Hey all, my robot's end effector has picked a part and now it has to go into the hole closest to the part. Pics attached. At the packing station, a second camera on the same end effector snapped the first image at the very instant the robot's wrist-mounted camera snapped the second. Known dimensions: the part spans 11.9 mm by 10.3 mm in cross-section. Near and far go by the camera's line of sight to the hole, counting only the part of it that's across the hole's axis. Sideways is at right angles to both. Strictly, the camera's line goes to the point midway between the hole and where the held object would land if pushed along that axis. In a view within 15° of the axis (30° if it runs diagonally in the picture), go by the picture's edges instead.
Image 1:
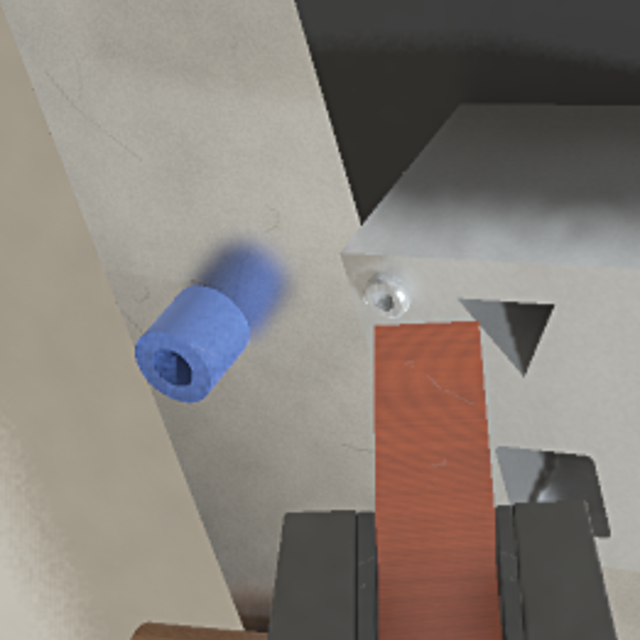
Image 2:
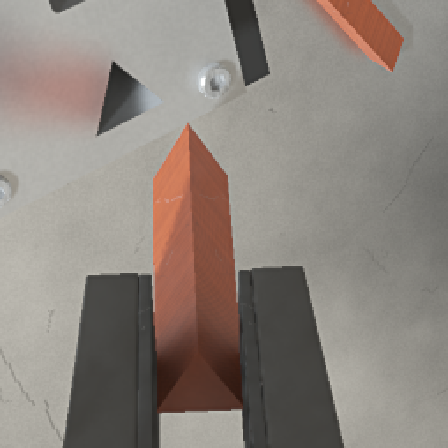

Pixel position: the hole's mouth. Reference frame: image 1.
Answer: x=511, y=327
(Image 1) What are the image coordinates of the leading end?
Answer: x=427, y=348
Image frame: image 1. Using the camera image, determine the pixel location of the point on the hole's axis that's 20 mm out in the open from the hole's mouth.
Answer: x=441, y=430
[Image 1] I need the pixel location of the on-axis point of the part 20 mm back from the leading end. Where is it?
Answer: x=432, y=452
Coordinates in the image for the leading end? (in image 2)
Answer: x=189, y=159
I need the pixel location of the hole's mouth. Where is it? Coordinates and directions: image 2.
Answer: x=124, y=100
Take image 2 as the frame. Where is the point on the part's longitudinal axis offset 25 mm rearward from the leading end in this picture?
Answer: x=193, y=255
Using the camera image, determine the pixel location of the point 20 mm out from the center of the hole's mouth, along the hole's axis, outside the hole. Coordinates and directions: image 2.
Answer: x=181, y=147
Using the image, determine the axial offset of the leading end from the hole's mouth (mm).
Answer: 14
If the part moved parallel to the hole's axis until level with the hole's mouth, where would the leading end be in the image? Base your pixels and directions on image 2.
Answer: x=150, y=126
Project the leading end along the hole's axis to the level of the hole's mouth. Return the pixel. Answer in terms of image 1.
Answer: x=477, y=278
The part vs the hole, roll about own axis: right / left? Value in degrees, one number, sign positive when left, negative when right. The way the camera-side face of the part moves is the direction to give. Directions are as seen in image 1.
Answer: -11.2
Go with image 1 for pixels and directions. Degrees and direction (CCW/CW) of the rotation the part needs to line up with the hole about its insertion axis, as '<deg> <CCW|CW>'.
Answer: 11.2 CCW
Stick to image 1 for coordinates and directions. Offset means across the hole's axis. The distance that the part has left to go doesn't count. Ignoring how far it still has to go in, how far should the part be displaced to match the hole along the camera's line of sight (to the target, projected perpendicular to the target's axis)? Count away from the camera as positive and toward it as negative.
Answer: +3 mm
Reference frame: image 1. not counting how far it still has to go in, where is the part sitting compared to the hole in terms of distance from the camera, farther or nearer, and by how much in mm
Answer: nearer, 3 mm
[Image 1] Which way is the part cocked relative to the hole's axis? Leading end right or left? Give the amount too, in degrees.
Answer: 20.4 degrees left
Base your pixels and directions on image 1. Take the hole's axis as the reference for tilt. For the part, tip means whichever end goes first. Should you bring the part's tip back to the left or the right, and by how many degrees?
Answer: The right, 20.4°
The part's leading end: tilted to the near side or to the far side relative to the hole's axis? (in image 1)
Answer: far side
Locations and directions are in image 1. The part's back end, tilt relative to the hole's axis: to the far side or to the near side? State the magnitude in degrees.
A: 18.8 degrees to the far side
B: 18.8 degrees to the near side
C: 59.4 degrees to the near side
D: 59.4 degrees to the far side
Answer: B
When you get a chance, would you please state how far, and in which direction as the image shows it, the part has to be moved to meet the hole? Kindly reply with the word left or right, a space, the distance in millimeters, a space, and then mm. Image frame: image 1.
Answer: right 7 mm
